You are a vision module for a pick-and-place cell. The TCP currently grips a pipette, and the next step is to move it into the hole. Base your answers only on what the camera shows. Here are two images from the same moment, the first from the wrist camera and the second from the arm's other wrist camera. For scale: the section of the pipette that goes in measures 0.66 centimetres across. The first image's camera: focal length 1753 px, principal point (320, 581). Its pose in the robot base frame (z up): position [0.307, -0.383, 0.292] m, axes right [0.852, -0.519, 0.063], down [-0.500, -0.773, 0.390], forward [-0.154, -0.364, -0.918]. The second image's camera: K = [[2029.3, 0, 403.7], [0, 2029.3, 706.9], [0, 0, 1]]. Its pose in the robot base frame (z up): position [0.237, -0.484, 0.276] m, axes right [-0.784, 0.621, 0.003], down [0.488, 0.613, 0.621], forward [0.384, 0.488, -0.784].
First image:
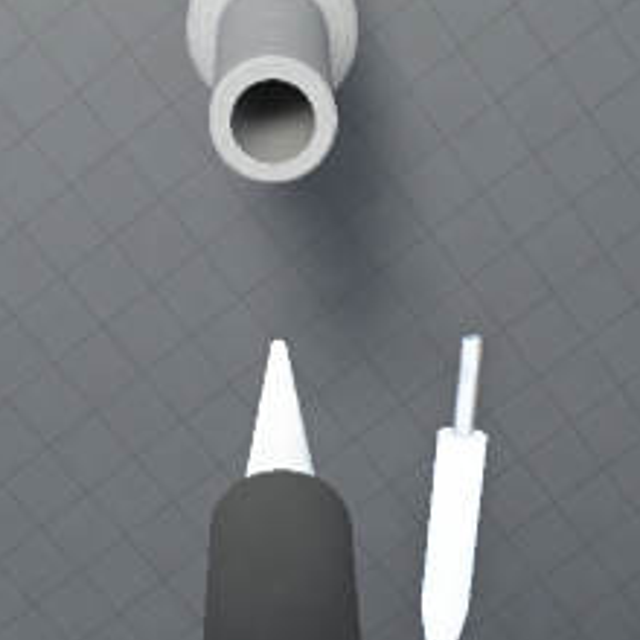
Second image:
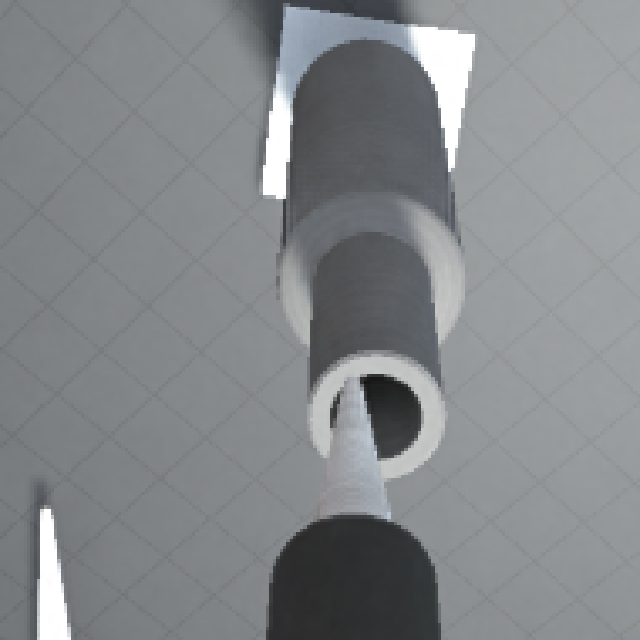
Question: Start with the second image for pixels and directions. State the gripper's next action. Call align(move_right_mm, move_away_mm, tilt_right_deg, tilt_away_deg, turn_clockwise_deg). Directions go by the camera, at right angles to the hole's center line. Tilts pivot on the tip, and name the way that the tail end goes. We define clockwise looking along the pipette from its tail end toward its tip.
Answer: align(2.0, 13.6, 0, 0, 0)
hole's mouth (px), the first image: (272, 121)
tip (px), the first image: (278, 346)
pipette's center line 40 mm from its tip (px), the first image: (281, 561)
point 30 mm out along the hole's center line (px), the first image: (273, 219)
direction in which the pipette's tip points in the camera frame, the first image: [-0.02, -0.51, 0.86]
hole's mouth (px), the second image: (376, 417)
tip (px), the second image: (352, 383)
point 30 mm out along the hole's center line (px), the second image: (380, 561)
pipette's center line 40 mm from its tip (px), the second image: (353, 622)
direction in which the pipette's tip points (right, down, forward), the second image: [-0.02, -0.51, 0.86]
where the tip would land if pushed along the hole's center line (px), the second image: (351, 277)
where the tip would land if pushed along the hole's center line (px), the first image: (277, 251)
